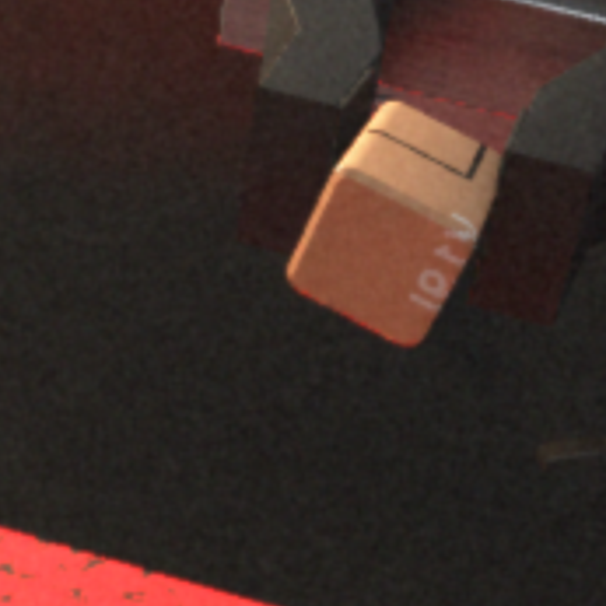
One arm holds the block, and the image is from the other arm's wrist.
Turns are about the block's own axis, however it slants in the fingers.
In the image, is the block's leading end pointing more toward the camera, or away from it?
toward
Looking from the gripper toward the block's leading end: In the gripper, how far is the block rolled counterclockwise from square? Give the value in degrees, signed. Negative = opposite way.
+14.2
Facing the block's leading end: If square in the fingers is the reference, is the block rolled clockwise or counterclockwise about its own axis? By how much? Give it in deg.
14.2° clockwise
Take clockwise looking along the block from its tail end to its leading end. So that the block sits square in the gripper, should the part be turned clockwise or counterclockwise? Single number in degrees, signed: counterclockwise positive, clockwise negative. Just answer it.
-14.2
